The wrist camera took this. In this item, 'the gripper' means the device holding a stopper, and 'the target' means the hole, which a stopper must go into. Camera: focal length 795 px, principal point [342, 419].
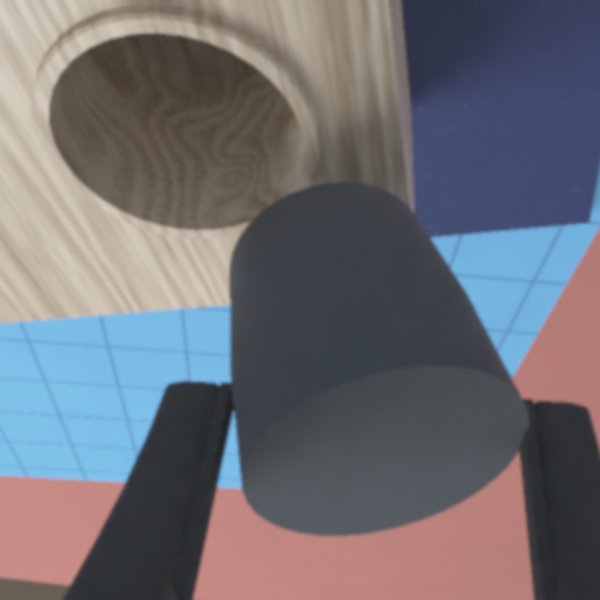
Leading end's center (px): [328, 264]
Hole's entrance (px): [179, 145]
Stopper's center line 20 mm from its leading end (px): [360, 372]
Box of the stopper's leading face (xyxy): [230, 182, 423, 332]
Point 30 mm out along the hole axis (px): [150, 332]
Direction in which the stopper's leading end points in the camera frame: [-0.21, -0.79, 0.57]
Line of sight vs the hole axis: 44 degrees

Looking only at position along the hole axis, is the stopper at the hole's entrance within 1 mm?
No
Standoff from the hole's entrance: 9 mm
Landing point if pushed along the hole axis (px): [329, 215]

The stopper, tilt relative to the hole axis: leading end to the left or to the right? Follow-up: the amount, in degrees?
12 degrees left

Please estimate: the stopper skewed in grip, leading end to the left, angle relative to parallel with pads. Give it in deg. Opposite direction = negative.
16

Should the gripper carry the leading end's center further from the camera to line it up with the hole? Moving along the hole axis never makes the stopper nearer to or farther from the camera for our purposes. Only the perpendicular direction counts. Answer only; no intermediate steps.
No

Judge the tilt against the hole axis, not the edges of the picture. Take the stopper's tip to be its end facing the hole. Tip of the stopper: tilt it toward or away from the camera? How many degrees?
Toward, 9°

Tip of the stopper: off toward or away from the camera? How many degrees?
Away, 9°
